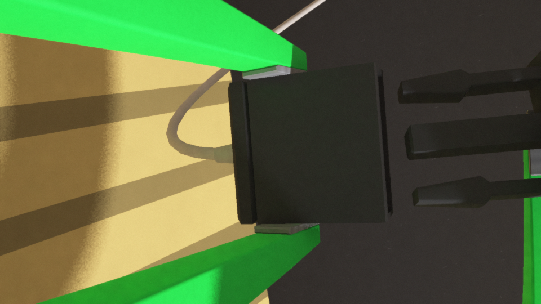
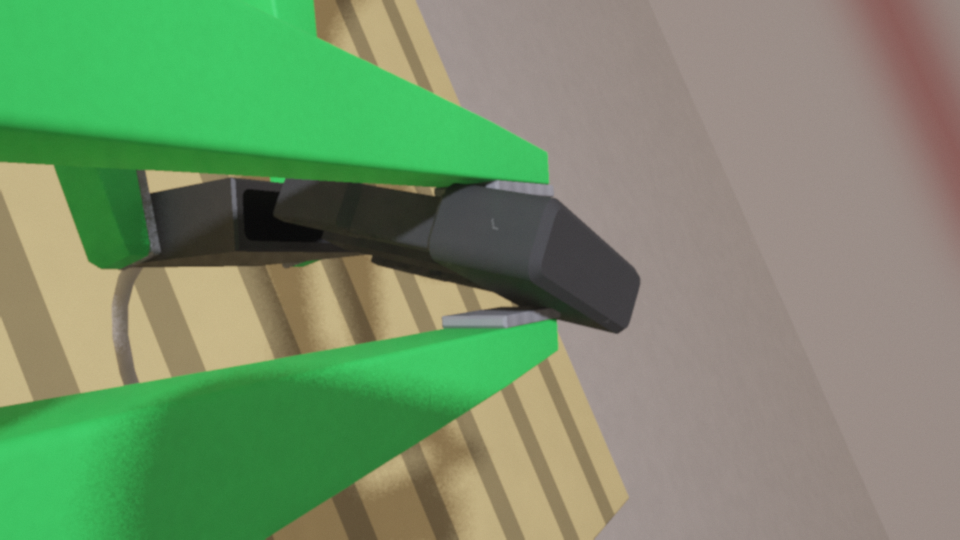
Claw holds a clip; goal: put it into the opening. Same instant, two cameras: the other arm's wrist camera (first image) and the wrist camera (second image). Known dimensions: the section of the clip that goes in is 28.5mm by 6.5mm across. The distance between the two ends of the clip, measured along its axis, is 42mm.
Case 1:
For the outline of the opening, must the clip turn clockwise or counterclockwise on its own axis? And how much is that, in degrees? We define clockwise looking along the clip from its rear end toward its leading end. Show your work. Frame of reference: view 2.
Across its leading end, its midline runs from [331, 243] to [344, 202]
Matched to the opening, that would run from [335, 244] to [340, 201]
So it's rolled about 16° clockwise
=> counterclockwise, 16 degrees
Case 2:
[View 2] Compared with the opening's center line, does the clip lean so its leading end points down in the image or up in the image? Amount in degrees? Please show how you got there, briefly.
Leading end at [338, 222]
30 mm back along its center line: [512, 258]
If it were straight, that would be at [512, 199]
The difference has a component of 58.3 px down in the image
At about 7.79 px/mm, that's 58.3 / 7.79 = 7.5 mm
Its rear end leans asin(7.5 / 30) = 14° that way, so its leading end points up in the image
=> up, 14 degrees
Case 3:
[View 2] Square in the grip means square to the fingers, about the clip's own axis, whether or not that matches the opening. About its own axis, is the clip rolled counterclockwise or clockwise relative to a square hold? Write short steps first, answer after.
Across its leading end, its midline runs from [331, 243] to [344, 202]
Square in the fingers, that would run from [335, 244] to [340, 201]
So it's rolled about 18° clockwise
=> clockwise
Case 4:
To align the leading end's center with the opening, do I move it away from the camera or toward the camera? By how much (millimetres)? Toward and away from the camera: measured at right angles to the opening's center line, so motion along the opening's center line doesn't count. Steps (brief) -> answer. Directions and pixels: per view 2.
View 2: leading end at [338, 222], opening at [318, 218]
View 1: leading end at [407, 143], opening at [385, 142]
Let g be the gap along the axis, d the offset away from view 2's camera, and s the offset downward in view 2
s ≈ 1.0 mm
In view 2 it looks 2.7 mm out along the axis: 0.73 g + 0.69 d = 2.7
In view 1 it looks 0.6 mm across the axis (down is positive): -0.99 d - 0.13 s = 0.6
Solving: g = 4.4 mm, d = -0.7 mm
=> away, 0.7 mm
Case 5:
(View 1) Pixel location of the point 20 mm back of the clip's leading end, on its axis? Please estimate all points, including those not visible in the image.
[509, 133]
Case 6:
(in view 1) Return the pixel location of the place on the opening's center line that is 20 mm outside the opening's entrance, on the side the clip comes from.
[491, 133]
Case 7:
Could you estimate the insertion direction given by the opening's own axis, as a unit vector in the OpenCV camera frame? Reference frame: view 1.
[-0.93, 0.07, 0.37]
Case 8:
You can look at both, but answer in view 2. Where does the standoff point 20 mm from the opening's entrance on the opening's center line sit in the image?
[424, 204]
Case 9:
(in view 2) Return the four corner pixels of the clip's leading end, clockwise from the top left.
[287, 170], [392, 228], [380, 266], [272, 215]
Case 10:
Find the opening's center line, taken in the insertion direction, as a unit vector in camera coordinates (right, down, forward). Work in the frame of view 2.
[-0.84, 0.06, 0.54]
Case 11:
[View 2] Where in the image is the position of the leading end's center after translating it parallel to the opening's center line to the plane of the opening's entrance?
[316, 225]
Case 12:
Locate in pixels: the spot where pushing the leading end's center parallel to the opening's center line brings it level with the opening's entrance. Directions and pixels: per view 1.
[385, 144]
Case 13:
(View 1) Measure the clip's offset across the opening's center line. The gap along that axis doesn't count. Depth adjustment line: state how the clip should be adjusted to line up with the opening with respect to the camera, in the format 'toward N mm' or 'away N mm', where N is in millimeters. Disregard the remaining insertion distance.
toward 1.1 mm
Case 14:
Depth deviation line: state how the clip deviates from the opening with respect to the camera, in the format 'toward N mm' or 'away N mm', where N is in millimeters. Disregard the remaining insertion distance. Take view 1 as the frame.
away 1.1 mm
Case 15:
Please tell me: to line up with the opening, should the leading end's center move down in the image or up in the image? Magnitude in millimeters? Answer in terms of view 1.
up, 0.6 mm
